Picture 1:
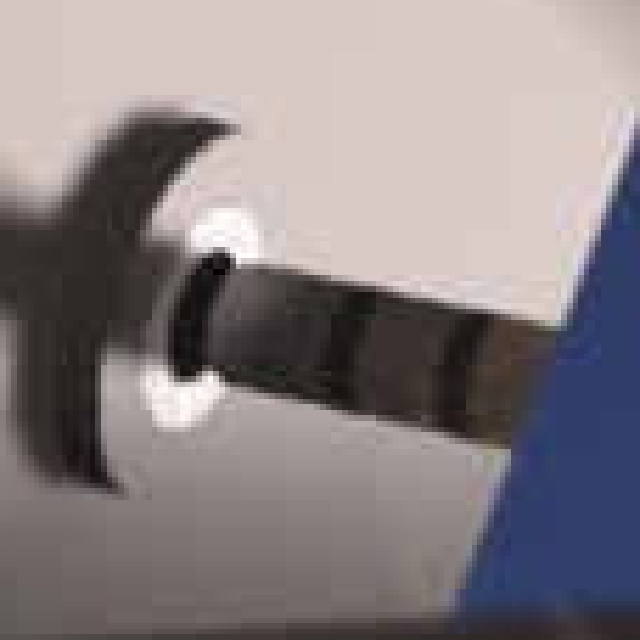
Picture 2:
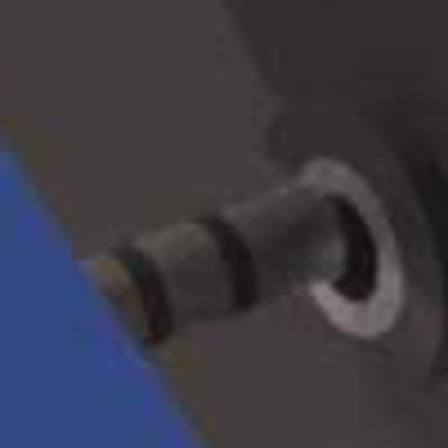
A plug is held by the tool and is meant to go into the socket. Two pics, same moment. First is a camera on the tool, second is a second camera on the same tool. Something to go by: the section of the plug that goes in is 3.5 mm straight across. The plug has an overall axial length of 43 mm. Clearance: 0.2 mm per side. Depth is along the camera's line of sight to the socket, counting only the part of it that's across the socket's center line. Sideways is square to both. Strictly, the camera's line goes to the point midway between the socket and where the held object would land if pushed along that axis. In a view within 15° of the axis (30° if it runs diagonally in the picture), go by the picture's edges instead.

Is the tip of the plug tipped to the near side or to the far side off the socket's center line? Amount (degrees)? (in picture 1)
3 degrees to the far side

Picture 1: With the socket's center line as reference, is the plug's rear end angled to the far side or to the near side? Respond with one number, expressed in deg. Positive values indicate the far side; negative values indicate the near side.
-3

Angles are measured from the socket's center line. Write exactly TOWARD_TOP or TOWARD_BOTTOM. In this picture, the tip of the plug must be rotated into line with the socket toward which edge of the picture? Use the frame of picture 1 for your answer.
TOWARD_TOP

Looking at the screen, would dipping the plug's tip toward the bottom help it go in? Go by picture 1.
No

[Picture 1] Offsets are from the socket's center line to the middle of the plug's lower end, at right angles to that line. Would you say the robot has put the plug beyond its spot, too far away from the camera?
Yes

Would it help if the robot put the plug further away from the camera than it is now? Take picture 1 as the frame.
No

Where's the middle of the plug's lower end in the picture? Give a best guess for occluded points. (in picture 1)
(223, 319)

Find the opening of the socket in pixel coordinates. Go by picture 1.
(201, 316)

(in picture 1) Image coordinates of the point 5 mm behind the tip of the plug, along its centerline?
(378, 353)

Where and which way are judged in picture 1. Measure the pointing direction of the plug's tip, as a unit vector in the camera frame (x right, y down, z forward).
[-0.91, -0.09, 0.41]

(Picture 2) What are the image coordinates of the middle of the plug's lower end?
(327, 225)

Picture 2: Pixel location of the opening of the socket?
(345, 247)

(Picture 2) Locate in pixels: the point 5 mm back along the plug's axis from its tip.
(209, 269)

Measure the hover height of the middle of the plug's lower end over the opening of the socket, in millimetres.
0.3

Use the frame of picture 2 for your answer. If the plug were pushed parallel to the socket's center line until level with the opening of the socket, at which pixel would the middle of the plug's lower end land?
(333, 224)

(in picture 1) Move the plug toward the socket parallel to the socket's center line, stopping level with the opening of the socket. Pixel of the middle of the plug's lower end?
(216, 317)
